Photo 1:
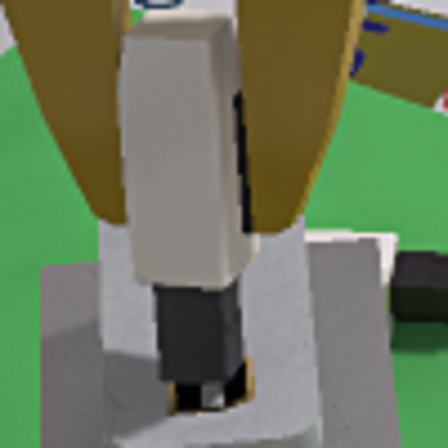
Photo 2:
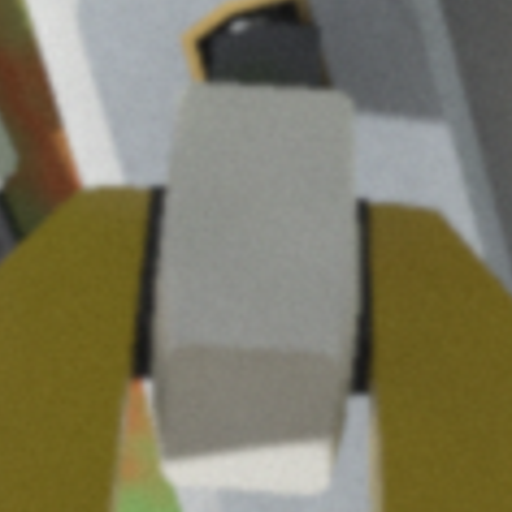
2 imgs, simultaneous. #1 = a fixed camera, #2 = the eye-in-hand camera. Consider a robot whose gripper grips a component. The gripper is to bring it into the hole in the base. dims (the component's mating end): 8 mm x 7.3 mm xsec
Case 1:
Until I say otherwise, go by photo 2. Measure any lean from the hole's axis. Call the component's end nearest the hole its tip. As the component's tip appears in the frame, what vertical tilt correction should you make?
Tip tilted down
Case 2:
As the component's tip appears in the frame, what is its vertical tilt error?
Tip tilted up
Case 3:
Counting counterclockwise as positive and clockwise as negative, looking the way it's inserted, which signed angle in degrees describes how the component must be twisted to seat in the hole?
20°
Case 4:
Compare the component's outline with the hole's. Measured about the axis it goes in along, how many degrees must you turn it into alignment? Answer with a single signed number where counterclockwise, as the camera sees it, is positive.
+20 degrees
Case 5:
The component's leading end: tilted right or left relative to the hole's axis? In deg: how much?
Left, 4°
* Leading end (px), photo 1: (204, 370)
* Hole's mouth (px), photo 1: (211, 382)
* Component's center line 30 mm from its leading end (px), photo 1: (185, 109)
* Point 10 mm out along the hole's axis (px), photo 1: (204, 310)
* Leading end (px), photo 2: (264, 72)
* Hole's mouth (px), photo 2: (257, 66)
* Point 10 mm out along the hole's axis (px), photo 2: (243, 99)
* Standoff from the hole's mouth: 1 mm
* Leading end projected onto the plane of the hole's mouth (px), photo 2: (266, 67)
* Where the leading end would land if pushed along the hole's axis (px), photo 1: (205, 381)
